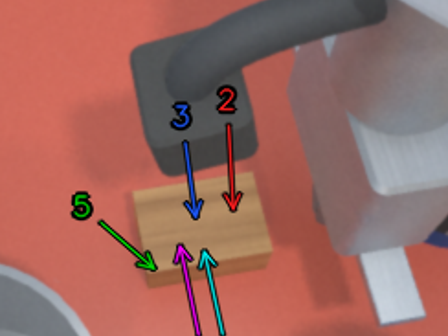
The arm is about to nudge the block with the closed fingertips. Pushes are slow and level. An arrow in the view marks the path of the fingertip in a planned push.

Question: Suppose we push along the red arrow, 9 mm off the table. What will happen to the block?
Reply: It slides, and turns clockwise by about 30° (seen from above).
